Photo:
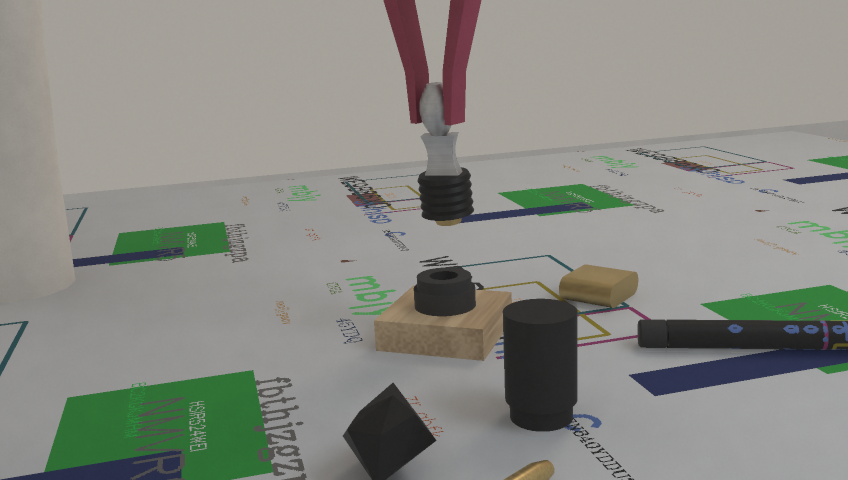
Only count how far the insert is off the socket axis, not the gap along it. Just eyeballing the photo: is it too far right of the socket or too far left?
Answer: It's too far right.

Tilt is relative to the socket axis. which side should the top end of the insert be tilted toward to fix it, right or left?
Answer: right

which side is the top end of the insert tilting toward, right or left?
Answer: left

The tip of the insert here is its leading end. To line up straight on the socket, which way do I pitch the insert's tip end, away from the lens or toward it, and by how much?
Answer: Toward the lens, 5°
